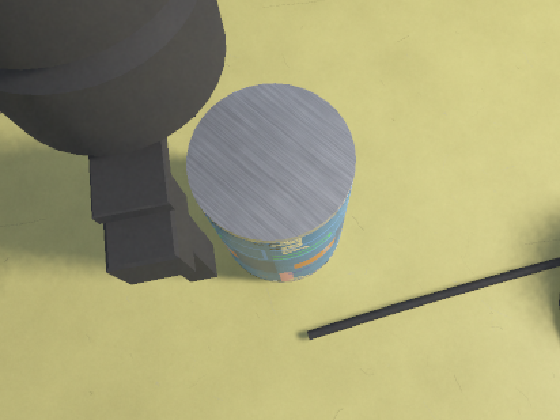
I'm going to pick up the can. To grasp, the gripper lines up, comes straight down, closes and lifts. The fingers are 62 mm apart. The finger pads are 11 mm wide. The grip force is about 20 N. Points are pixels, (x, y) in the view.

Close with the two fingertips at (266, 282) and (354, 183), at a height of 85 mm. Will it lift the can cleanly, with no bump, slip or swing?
No
